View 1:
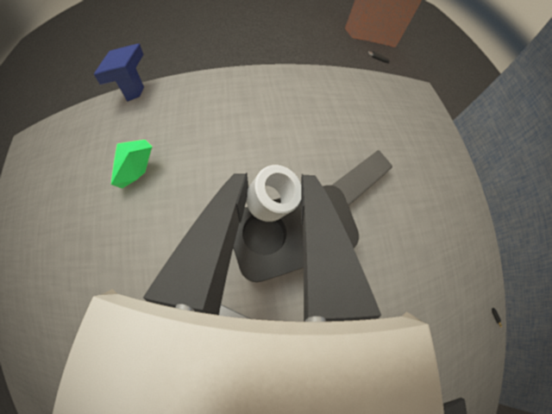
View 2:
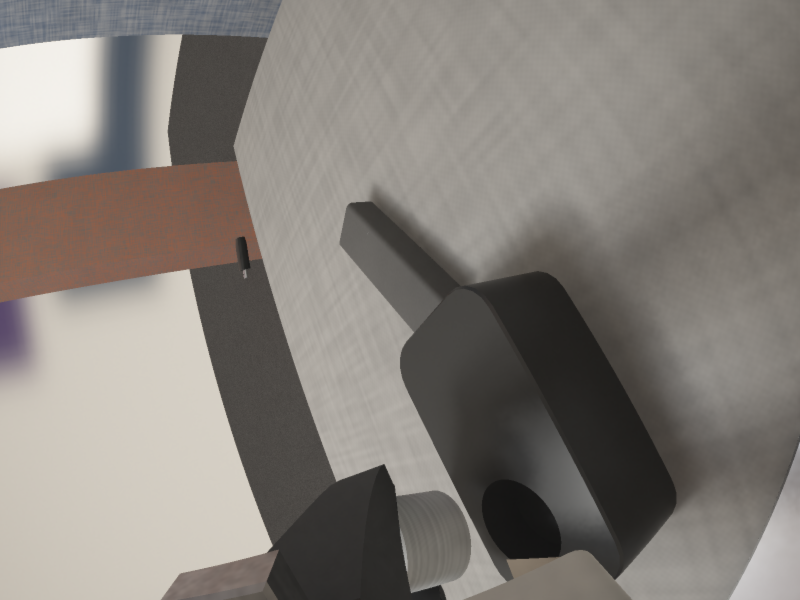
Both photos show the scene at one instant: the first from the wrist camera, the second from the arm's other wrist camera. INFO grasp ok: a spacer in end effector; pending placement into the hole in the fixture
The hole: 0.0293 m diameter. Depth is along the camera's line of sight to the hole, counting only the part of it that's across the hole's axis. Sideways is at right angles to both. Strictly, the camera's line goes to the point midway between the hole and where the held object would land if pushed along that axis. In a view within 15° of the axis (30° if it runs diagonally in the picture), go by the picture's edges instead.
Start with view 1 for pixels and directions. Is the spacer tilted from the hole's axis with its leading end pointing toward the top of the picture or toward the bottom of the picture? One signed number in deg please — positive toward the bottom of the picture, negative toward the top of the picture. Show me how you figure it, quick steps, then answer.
Leading end at [267, 199]
20 mm back along its center line: [280, 188]
If it were straight, that would be at [270, 186]
The difference has a component of 0.4 px toward the bottom of the picture
At about 1.72 px/mm, that's 0.4 / 1.72 = 0.2 mm
Its rear end leans asin(0.2 / 20) = 1° that way, so its leading end points toward the top of the picture
So: -1
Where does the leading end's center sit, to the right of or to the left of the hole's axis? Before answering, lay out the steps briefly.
Leading end at [267, 199], hole at [264, 232]
Gap along the axis ≈ 13.9 mm
Pushed straight in, it lands at [266, 206]
Its miss has a component of 1.4 px right
Scale that way ≈ 1.5 px/mm
Offset = 1.4 / 1.5 = 0.9 mm
So: Right
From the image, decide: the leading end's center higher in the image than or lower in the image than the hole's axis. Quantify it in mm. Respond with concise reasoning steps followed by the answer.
Leading end at [267, 199], hole at [264, 232]
Gap along the axis ≈ 13.9 mm
Pushed straight in, it lands at [266, 206]
Its miss has a component of 26.7 px toward the top of the picture
Scale that way ≈ 1.46 px/mm
Offset = 26.7 / 1.46 = 18.3 mm
So: Higher, 18.3 mm
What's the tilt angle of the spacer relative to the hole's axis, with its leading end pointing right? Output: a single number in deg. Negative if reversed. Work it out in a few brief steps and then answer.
Leading end at [267, 199]
20 mm back along its center line: [280, 188]
If it were straight, that would be at [270, 186]
The difference has a component of 10.1 px right
At about 1.86 px/mm, that's 10.1 / 1.86 = 5.4 mm
Its rear end leans asin(5.4 / 20) = 16° that way, so its leading end points left
So: -16
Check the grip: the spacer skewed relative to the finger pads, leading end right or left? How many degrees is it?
Left, 24°
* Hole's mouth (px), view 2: [518, 526]
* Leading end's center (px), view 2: [439, 536]
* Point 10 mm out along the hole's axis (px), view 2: [493, 543]
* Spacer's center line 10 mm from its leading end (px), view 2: [410, 542]
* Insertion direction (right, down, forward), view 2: [0.81, -0.16, 0.56]
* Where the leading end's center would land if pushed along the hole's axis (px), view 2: [475, 516]
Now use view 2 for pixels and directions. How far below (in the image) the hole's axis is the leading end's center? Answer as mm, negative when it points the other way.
-9.6
